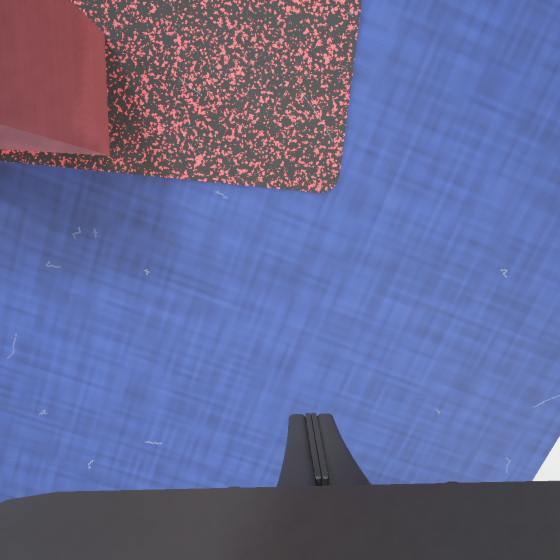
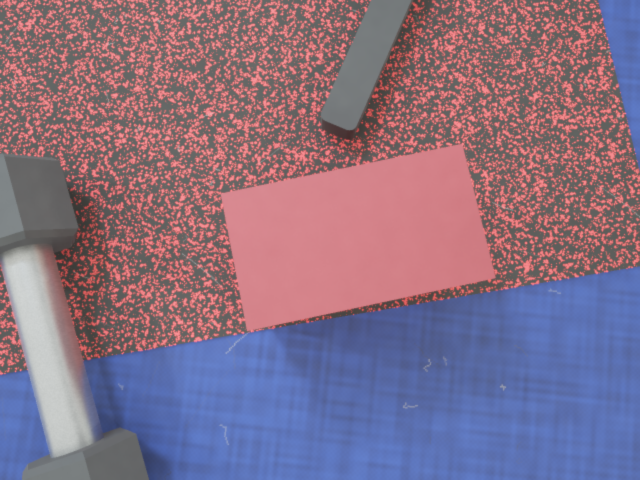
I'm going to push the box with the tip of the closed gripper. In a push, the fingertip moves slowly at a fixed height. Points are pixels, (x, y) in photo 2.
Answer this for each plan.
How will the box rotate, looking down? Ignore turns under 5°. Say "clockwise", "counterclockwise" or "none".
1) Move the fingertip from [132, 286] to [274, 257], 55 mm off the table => none
